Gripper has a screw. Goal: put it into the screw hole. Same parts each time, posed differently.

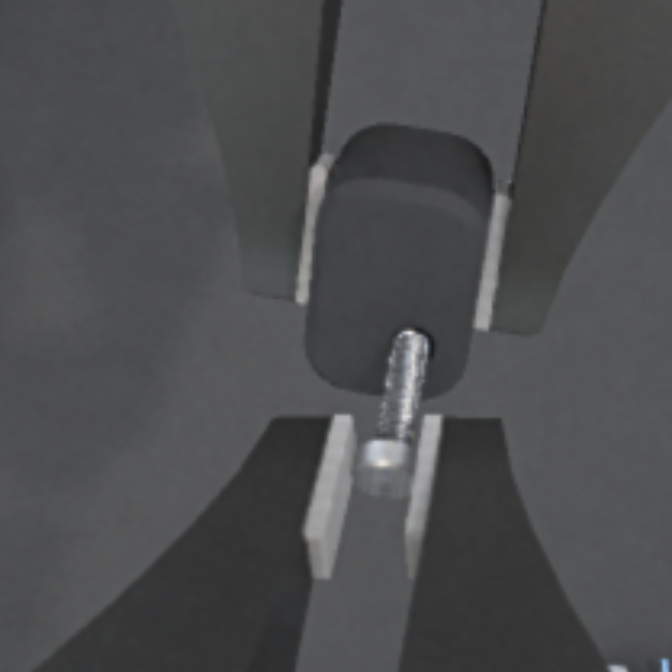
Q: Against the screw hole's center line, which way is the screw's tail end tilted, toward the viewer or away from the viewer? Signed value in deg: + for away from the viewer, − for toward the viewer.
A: 19
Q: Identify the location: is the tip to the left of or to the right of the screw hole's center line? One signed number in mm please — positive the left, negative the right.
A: 0.3

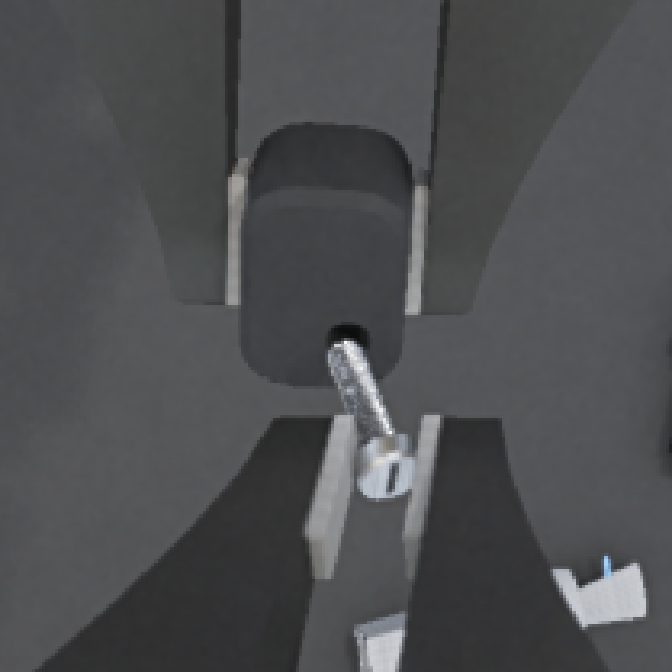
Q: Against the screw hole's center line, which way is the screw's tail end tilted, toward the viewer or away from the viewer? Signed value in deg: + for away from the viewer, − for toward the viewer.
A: 7
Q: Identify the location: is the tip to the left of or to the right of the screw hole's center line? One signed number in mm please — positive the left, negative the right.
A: 0.4

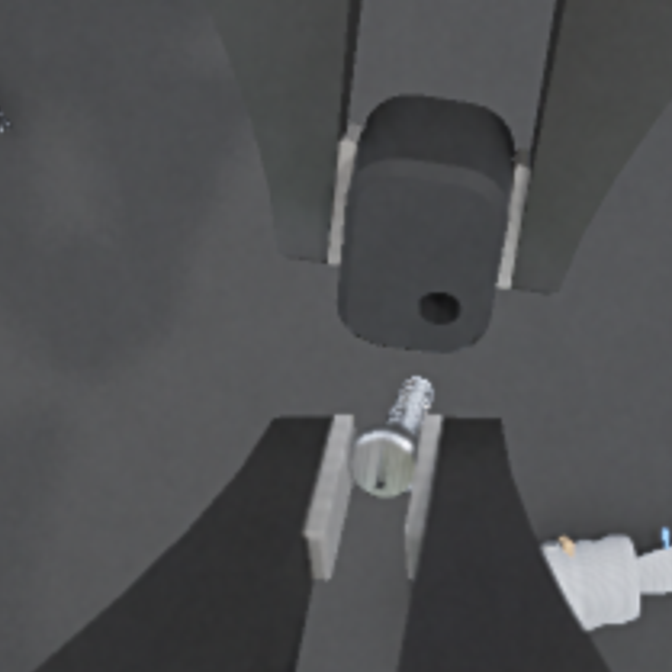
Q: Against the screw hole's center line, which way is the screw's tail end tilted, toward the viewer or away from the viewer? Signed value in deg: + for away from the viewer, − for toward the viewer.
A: -19
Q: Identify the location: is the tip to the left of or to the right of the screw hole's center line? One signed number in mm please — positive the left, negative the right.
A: 1.2

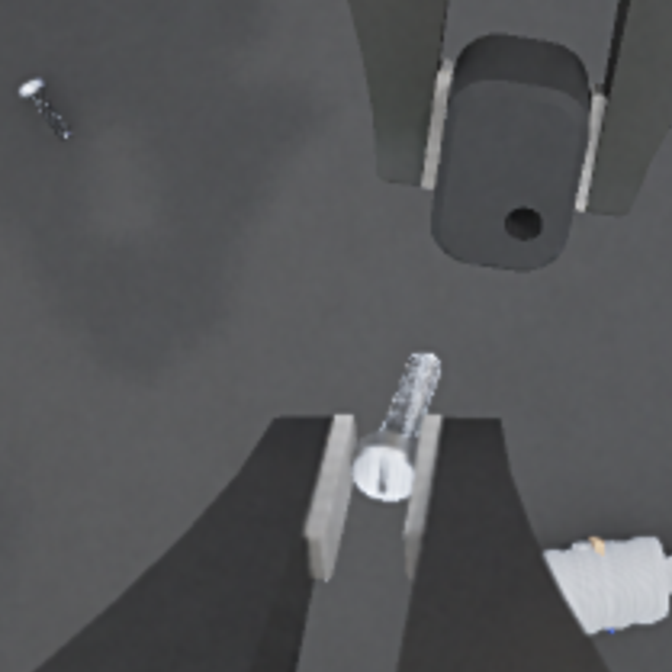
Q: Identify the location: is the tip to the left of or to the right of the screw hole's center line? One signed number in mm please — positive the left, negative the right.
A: 10.6

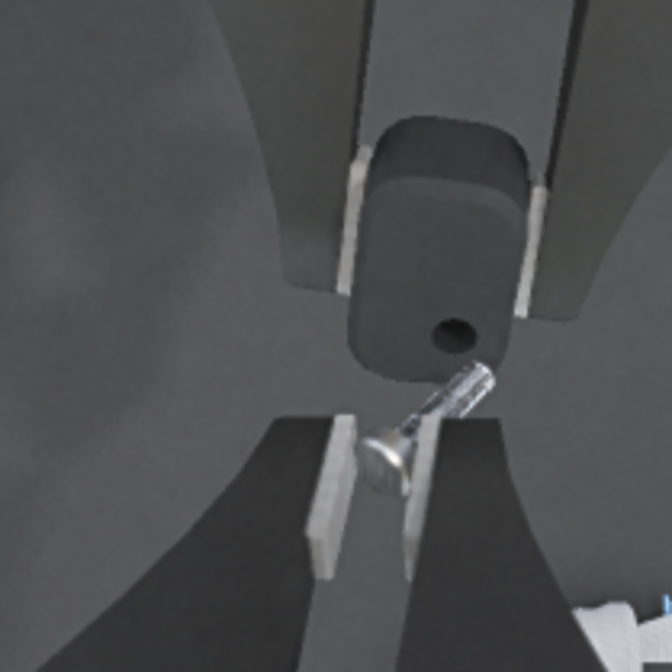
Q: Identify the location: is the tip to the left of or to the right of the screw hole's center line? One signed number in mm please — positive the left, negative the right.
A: -3.4

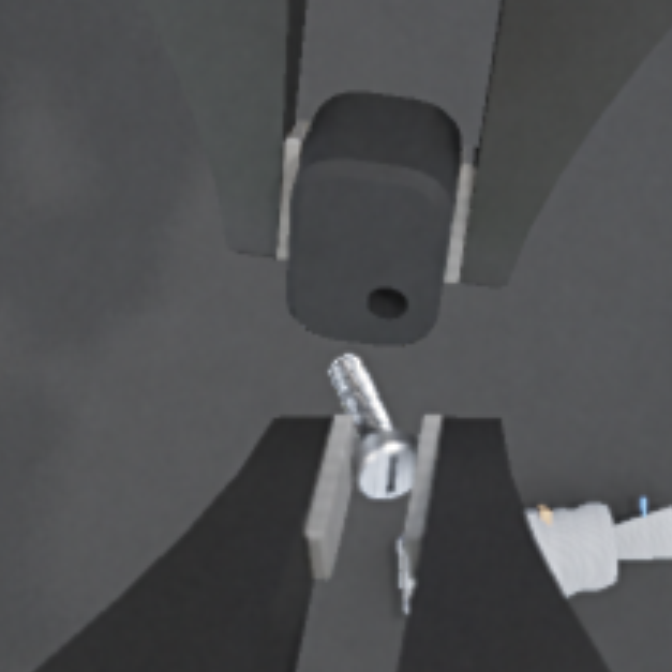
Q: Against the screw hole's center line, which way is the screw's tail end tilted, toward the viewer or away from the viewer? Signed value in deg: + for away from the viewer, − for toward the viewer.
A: -10
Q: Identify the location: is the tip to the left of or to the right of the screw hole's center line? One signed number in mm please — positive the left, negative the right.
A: 3.4

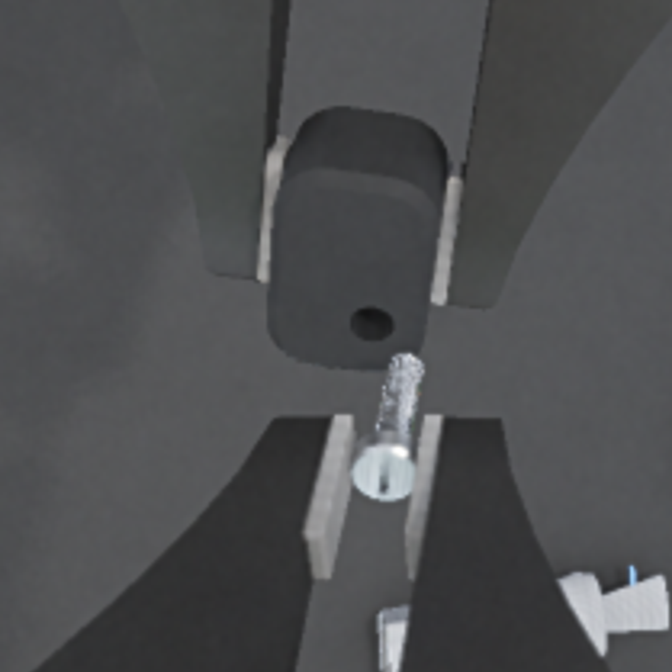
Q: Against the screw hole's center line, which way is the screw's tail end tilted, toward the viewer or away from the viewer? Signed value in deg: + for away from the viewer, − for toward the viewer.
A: -3
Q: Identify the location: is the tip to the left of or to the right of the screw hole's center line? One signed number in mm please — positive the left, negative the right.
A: -4.8

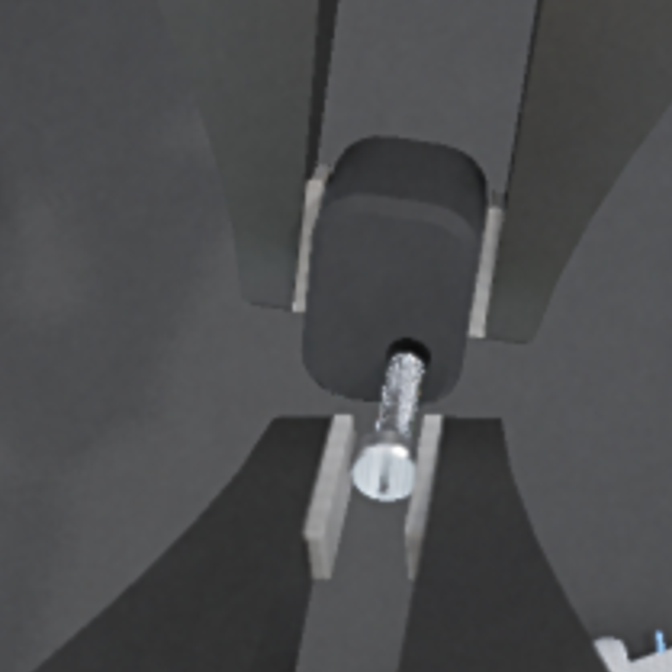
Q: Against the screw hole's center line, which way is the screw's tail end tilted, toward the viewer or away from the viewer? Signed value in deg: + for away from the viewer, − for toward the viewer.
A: 0
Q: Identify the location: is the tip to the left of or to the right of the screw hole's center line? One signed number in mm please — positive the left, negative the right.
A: 0.0
